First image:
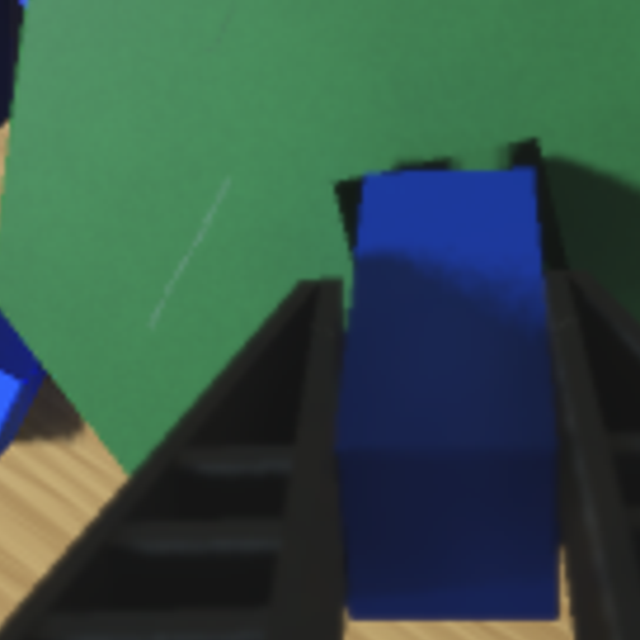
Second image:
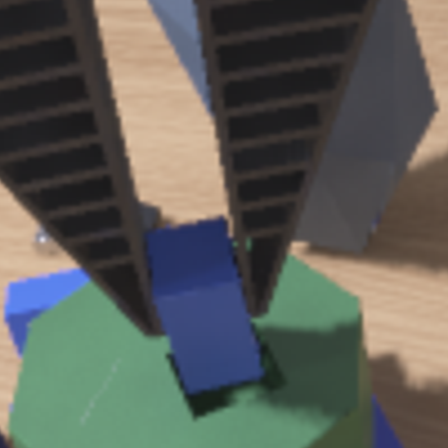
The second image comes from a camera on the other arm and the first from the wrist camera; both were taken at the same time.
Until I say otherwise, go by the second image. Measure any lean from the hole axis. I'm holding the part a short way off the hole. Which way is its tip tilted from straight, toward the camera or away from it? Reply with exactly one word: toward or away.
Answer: away
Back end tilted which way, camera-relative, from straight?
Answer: Toward the camera.
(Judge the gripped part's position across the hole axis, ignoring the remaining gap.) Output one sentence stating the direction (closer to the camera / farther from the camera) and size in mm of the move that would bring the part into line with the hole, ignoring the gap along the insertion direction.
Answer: Move it 2.7 mm closer to the camera.
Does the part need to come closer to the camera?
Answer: Yes.
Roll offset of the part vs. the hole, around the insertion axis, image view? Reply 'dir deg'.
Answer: cw 11
